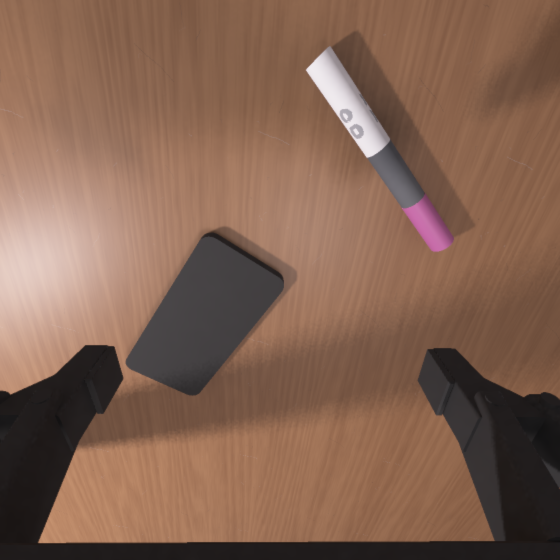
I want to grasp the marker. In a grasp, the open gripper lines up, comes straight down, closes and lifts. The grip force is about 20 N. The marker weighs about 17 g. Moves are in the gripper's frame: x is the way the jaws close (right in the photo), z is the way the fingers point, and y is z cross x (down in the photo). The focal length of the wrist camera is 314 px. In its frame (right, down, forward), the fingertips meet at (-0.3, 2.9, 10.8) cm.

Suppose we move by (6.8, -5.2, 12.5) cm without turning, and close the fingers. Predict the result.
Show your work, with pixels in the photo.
Open fingertips: (300, 157) and (466, 161)
Their height above the table: 0.4 cm
Way in: clear.
The fingers overlap it by 1.2 cm from their tips.
Width at the pads: 3.3 cm
Once gripped, the pads press on it head-on.
Weight: about 17 g
Center of mass: (388, 163), 0.3 cm horizontally from the middle of where it's gripped
The pads can hold that.
Answer: It's held firmly, and lifts cleanly.
